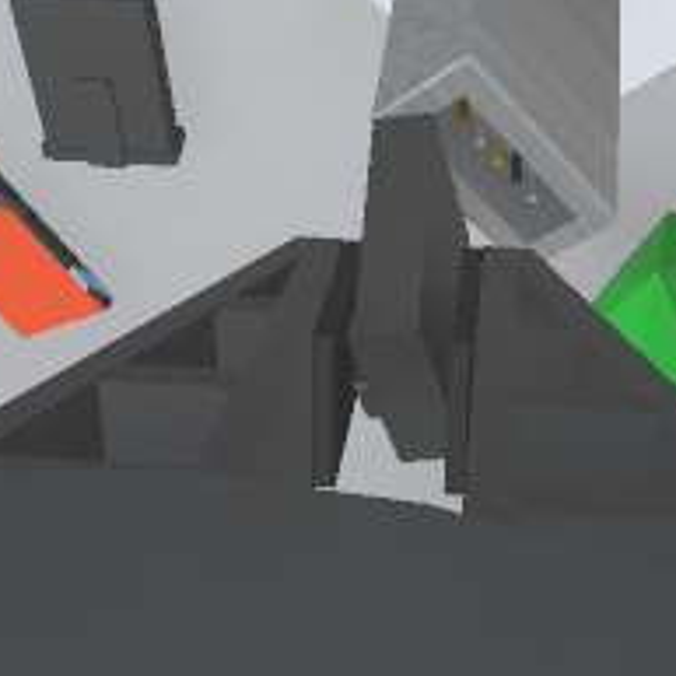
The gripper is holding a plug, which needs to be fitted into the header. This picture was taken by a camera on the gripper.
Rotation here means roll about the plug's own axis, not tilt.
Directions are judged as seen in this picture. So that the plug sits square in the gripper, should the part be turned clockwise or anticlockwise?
clockwise

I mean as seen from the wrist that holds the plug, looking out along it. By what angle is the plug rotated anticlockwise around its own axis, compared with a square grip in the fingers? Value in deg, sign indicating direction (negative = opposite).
+13

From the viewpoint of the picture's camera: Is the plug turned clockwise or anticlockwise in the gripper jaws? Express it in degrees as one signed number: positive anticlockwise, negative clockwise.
+13
